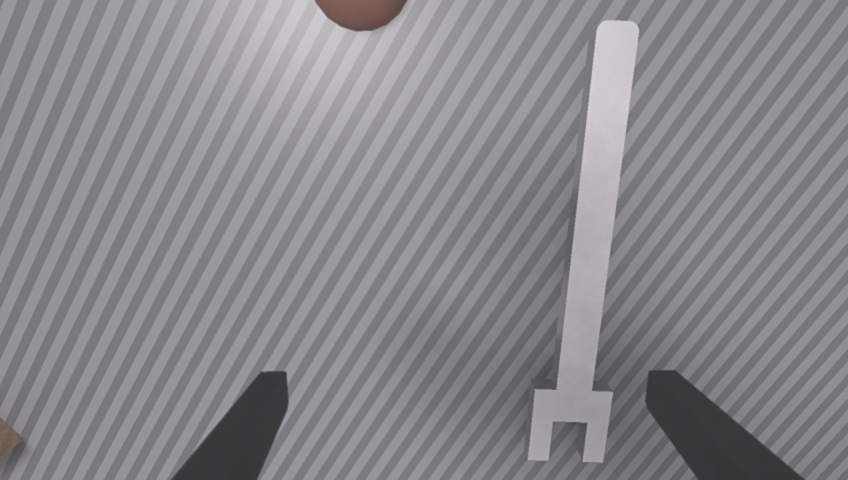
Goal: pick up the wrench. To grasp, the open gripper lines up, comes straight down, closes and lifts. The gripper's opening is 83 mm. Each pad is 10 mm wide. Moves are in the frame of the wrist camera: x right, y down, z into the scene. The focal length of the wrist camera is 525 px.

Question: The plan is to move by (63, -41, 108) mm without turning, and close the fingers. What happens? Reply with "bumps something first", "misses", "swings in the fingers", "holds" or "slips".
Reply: holds
